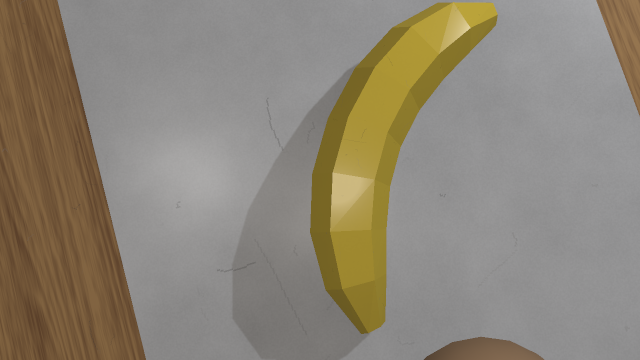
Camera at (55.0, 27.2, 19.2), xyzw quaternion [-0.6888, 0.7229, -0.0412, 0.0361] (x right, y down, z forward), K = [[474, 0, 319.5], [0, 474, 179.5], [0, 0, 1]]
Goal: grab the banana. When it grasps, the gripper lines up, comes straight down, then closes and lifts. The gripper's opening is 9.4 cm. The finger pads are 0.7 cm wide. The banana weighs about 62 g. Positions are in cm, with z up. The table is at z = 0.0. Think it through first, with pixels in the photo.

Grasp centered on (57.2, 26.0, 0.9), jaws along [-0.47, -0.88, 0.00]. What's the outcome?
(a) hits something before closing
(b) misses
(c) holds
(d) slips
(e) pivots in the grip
Open fingertips: (236, 123) and (456, 226)
Their height above the table: 0.9 cm
Way in: clear.
The fingers overlap it by 1.7 cm from their tips.
Width at the pads: 3.1 cm
Once gripped, the pads press on it about 10° from head-on.
Weight: about 62 g
Center of mass: (381, 139), 1.9 cm horizontally from the middle of where it's gripped
The pads can hold that.
Answer: c
